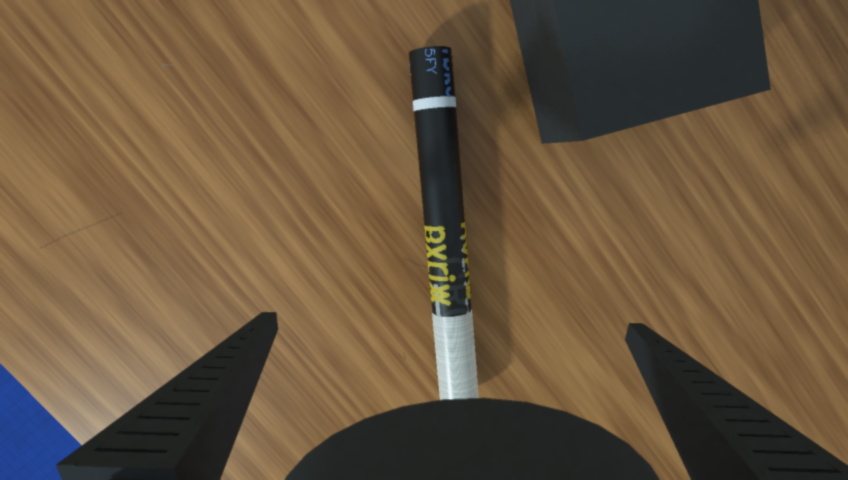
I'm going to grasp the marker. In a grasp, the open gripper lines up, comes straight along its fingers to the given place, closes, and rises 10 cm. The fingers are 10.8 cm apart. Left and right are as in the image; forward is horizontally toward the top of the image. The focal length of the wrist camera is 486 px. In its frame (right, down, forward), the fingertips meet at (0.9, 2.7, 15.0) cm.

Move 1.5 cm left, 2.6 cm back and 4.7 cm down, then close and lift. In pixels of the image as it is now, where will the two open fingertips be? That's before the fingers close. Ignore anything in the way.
(278, 342) and (539, 350)

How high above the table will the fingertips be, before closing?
0.7 cm

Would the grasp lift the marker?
Yes.

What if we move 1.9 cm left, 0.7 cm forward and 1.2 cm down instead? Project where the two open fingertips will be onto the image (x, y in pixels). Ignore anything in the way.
(227, 286) and (555, 296)

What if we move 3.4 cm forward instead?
(271, 212) and (635, 223)
